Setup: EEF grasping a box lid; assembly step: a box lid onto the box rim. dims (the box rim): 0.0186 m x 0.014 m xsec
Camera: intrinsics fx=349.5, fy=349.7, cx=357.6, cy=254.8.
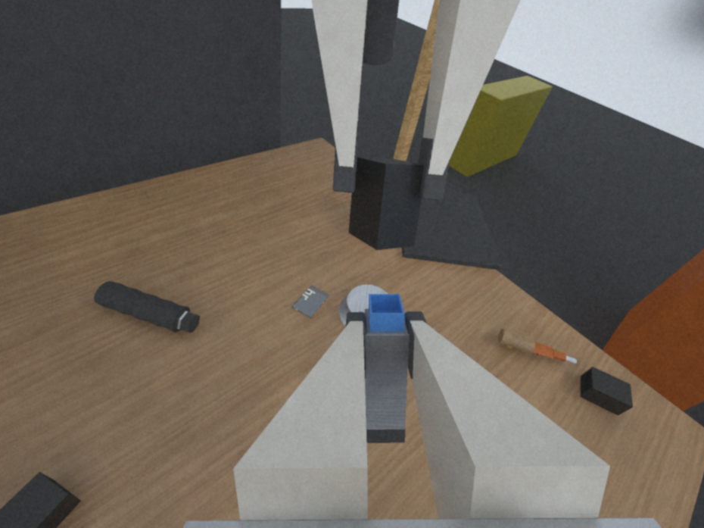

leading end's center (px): x=380, y=239
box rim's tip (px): x=385, y=303
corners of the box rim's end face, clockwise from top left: x=368, y=294, x=399, y=293, x=404, y=314, x=370, y=314
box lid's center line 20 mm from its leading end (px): x=385, y=193
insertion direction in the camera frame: [0.01, 0.94, 0.34]
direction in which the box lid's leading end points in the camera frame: [-0.09, 0.94, 0.34]
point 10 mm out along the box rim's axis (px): x=386, y=282
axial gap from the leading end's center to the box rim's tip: 26.0 mm
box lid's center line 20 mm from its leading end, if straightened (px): x=380, y=192
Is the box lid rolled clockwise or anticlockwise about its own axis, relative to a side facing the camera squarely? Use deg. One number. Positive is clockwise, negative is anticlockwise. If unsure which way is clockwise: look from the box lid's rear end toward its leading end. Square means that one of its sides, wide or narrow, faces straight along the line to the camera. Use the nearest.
-34.9
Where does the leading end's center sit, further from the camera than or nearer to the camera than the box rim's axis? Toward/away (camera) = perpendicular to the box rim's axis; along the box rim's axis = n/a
further
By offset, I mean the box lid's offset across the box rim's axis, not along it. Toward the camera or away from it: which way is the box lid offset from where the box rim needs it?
Away
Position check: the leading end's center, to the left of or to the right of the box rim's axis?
left
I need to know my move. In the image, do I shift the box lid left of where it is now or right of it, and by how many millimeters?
Right of it, 2.7 mm
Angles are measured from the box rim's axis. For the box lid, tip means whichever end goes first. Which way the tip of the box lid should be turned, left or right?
It should be turned to the right.
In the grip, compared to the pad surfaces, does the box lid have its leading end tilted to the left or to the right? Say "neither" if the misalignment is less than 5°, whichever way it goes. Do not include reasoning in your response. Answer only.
neither
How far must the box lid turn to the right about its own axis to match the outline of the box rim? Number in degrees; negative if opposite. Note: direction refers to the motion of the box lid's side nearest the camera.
-29.6
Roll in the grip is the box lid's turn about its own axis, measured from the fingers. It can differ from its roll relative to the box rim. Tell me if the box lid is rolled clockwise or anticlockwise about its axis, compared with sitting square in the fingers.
anticlockwise
